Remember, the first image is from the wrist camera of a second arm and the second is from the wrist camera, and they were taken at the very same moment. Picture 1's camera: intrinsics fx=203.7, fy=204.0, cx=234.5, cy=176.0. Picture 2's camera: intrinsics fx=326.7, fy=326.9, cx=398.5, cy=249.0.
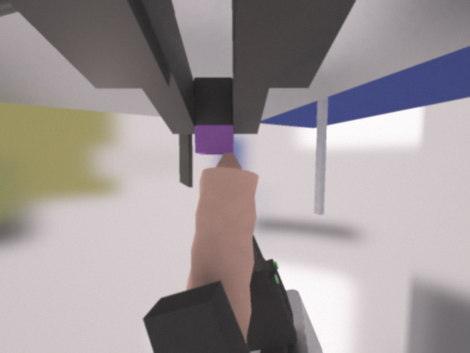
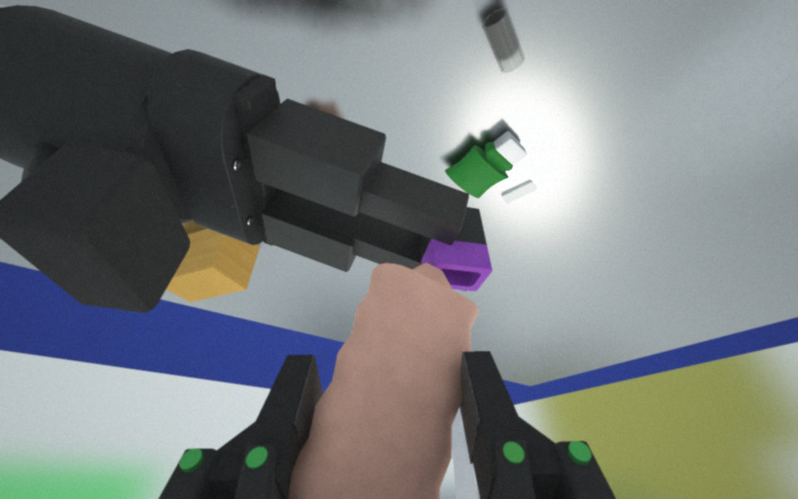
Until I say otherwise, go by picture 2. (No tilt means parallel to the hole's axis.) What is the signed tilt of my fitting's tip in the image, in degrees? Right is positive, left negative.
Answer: 18°
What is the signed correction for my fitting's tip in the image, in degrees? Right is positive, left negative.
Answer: -18°
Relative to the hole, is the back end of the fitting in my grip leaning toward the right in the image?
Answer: No
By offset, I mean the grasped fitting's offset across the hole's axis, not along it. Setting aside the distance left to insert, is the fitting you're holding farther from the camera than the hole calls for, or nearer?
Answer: Nearer
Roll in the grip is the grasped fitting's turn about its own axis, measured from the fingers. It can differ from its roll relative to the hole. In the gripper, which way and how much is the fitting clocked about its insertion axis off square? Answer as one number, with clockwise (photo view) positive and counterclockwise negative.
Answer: 24°
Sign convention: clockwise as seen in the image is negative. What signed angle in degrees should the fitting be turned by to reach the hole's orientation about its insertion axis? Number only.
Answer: 11
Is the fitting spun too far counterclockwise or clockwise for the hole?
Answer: Clockwise
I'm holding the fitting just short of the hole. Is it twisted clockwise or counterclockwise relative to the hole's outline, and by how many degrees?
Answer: Clockwise, 11 degrees.
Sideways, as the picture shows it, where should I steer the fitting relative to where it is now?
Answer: Further right
